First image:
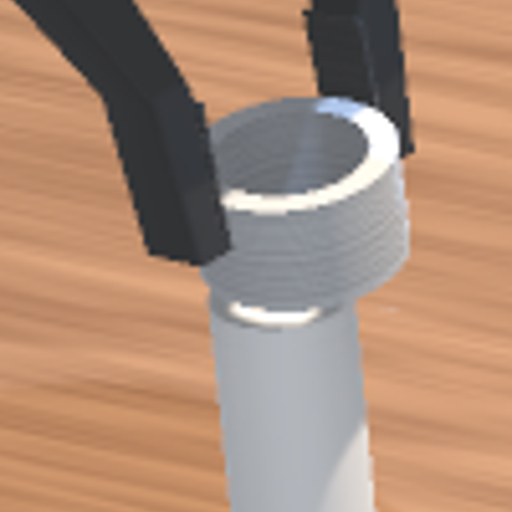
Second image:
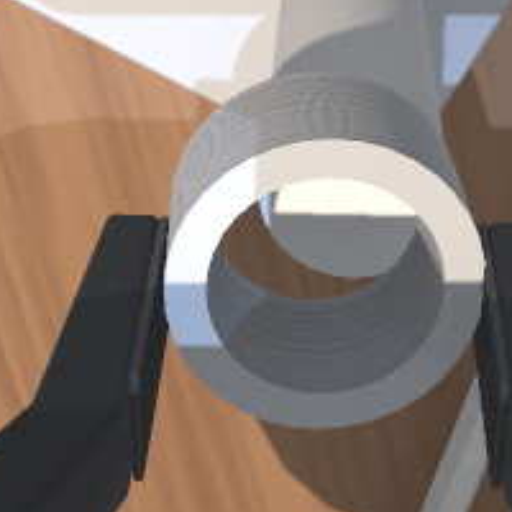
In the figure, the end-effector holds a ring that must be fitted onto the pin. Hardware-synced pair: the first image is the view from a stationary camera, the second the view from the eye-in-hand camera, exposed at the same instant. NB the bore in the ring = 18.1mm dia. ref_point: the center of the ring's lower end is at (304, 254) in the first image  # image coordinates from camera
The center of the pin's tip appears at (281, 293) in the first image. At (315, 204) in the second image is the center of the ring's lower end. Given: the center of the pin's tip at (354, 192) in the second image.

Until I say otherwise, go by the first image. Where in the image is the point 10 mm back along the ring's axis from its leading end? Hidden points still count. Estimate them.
(294, 180)
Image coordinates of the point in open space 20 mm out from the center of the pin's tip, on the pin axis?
(265, 137)
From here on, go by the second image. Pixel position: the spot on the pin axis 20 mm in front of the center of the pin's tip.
(357, 323)
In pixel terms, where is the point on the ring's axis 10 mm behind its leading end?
(322, 263)
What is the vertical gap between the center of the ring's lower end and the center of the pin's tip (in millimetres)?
4 mm
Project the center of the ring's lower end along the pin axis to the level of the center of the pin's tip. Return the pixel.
(315, 182)
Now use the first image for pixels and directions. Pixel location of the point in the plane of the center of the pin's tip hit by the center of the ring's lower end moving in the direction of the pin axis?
(307, 283)
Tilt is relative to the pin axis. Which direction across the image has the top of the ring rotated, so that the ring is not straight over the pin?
Left
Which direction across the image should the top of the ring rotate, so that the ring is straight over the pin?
Right
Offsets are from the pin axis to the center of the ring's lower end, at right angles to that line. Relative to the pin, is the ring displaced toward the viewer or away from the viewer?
Away from the viewer
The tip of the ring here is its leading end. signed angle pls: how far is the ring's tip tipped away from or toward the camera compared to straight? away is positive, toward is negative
+4°
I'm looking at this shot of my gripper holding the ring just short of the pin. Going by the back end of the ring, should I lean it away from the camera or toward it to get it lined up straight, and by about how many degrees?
Away from the camera, 4°
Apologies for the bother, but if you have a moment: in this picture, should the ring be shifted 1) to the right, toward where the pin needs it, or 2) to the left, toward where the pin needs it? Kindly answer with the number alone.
2
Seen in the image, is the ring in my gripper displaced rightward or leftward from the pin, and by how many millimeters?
Rightward, 3 mm
